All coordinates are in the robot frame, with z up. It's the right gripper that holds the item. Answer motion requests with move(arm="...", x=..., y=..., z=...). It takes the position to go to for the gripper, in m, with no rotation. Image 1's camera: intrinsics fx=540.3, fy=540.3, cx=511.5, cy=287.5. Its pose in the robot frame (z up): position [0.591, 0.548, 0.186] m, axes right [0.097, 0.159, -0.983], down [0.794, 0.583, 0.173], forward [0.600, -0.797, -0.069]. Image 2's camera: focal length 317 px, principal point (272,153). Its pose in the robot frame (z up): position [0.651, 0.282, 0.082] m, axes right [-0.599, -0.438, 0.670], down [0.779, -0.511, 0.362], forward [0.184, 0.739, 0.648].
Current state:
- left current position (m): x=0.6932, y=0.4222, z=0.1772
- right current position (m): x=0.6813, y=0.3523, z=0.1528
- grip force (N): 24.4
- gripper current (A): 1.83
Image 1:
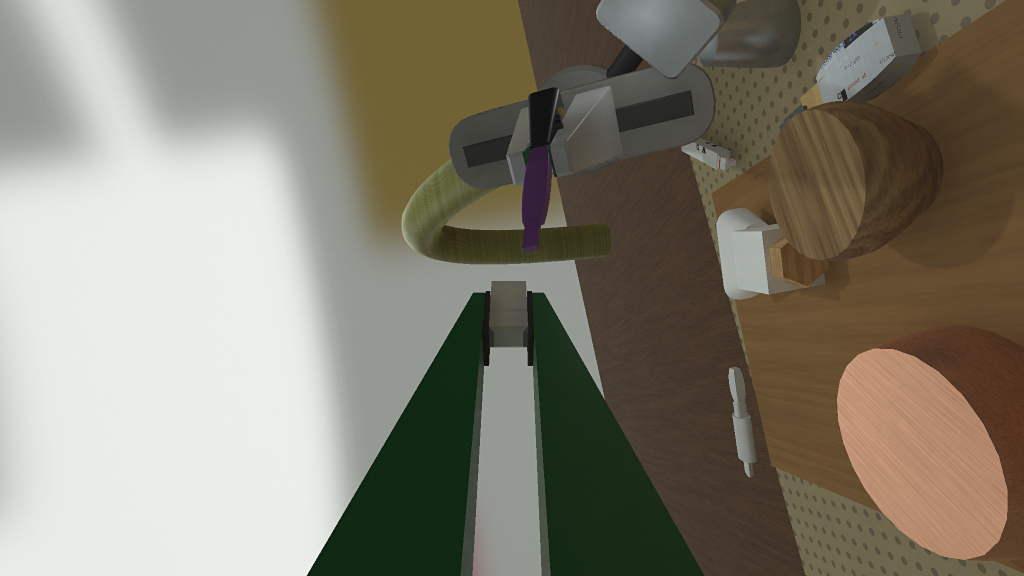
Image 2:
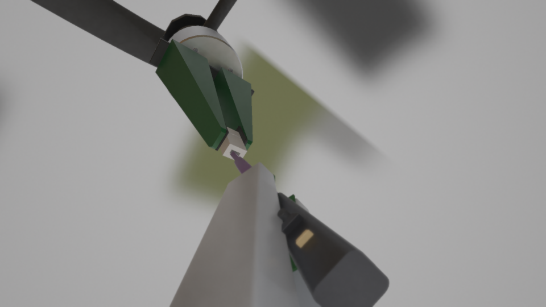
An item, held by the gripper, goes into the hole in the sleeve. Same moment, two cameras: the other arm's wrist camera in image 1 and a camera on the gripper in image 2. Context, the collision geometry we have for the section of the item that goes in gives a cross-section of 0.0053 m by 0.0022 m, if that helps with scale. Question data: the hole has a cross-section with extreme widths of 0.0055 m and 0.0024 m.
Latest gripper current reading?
1.83 A
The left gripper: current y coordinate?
0.4222 m
